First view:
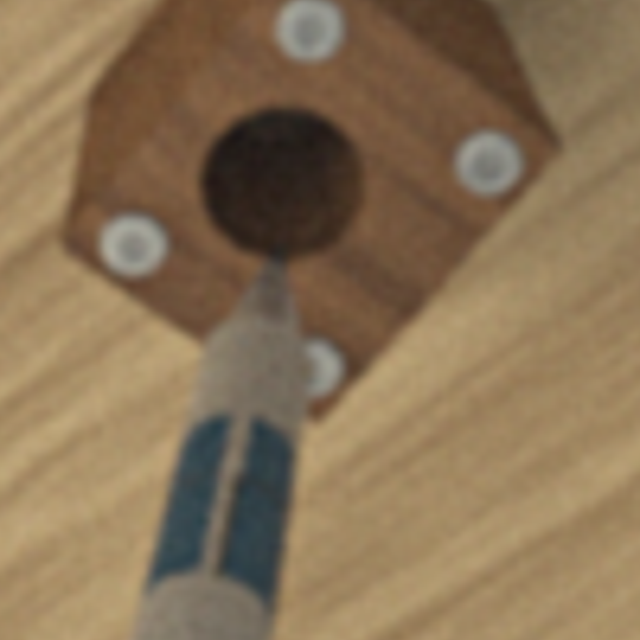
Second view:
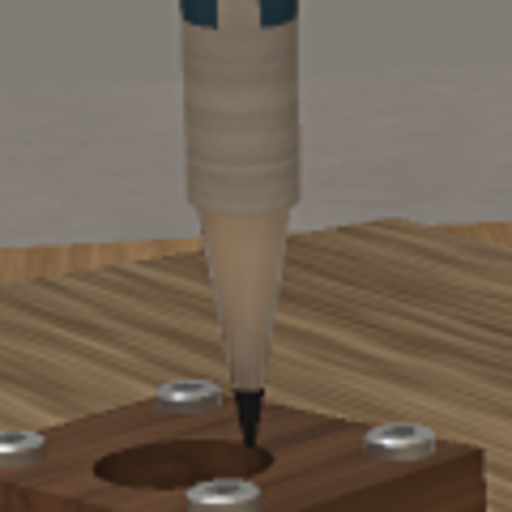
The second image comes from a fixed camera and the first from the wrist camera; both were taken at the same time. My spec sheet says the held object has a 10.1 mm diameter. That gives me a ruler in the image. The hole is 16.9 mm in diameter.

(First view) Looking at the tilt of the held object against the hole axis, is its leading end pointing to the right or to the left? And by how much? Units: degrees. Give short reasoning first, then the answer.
Leading end at [279, 250]
50 mm back along its center line: [223, 532]
If it were straight, that would be at [297, 507]
The difference has a component of 76.4 px to the left
At about 12.88 px/mm, that's 76.4 / 12.88 = 5.9 mm
Its back end leans asin(5.9 / 50) = 7° that way, so its leading end points to the right
=> right, 7°

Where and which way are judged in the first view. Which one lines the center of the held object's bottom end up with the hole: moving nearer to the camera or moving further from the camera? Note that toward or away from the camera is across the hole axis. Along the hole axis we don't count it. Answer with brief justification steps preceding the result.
The first view: leading end at [279, 250], hole at [282, 184]
The second view: leading end at [250, 445], hole at [183, 463]
Let g be the gap along the axis, d the offset away from the first view's camera, and s the offset to the right in the first view
s ≈ -0.9 mm
In the first view it looks 6.5 mm out along the axis: 0.37 g + 0.93 d + 0.01 s = 6.5
In the second view it looks 1.3 mm out along the axis: 0.96 g - 0.02 d + 0.27 s = 1.3
Solving: g = 1.7 mm, d = 6.3 mm
=> nearer

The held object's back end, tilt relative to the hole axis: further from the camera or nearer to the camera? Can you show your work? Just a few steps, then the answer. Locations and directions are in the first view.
If it were straight, the held object would be seen about 24° from end-on
It's seen about 27° from end-on
Its back end leans 27 - 24 = 3° further from the camera, so its leading end points nearer to the camera
=> further

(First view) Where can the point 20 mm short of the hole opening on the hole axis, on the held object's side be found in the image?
[289, 265]

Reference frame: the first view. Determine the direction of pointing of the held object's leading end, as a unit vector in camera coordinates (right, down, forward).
[0.13, -0.41, 0.90]

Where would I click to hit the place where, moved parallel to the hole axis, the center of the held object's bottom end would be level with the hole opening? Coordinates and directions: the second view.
[251, 464]

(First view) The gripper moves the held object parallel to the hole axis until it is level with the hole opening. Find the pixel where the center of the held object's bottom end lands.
[278, 243]

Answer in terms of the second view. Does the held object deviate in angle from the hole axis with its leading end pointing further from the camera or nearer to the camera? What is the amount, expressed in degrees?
further, 7°

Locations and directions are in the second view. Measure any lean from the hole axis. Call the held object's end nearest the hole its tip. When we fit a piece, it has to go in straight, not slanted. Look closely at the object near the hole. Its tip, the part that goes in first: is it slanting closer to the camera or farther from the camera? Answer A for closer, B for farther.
B

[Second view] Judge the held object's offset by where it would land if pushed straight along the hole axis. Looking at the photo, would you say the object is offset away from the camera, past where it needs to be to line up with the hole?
No

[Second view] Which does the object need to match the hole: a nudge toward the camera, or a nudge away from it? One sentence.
It needs a nudge away from the camera.

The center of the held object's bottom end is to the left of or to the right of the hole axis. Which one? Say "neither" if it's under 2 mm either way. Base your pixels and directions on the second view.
right
